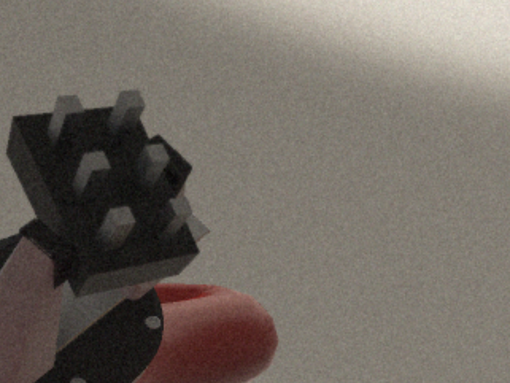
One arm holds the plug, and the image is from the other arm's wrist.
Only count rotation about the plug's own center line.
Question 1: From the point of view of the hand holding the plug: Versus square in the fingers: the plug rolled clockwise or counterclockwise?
counterclockwise
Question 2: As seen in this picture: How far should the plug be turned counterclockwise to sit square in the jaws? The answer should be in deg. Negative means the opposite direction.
25
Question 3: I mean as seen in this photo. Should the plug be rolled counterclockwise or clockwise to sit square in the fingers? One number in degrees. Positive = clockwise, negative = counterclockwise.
-25
